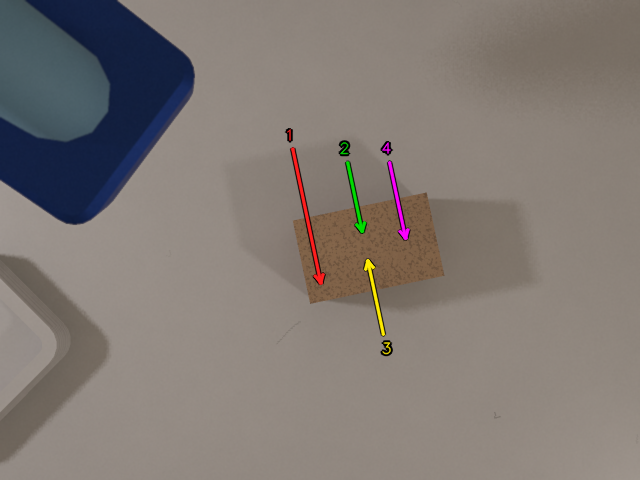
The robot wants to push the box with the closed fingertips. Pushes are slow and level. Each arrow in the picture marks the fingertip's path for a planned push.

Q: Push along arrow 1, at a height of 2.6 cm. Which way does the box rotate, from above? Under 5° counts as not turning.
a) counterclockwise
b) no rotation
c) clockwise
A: a
